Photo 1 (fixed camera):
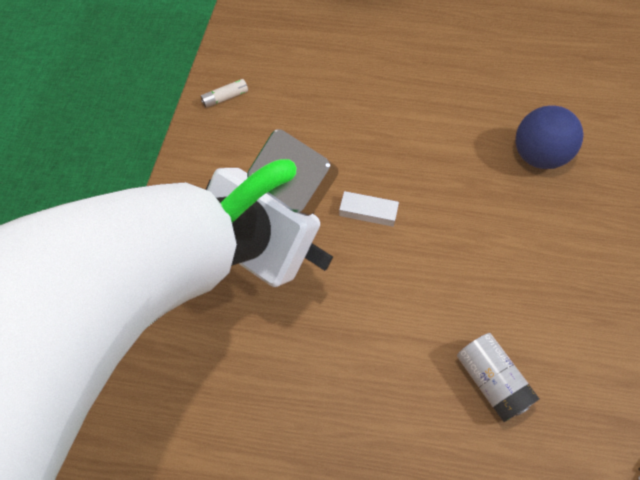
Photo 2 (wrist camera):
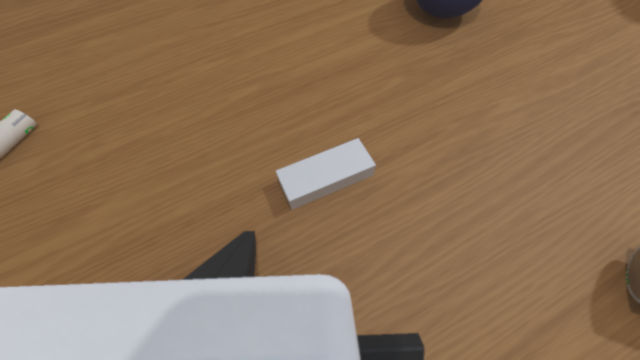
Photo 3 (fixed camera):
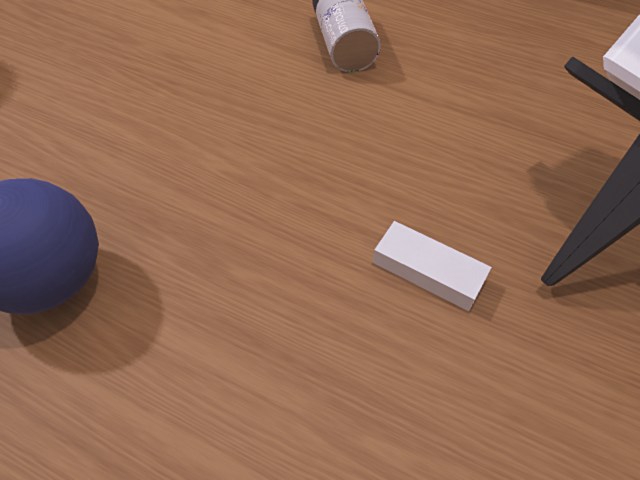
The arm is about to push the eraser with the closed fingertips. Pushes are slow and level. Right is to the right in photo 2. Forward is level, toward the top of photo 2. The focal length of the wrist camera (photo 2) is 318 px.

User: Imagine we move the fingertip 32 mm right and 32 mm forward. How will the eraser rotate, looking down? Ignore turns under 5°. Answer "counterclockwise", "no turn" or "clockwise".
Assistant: no turn
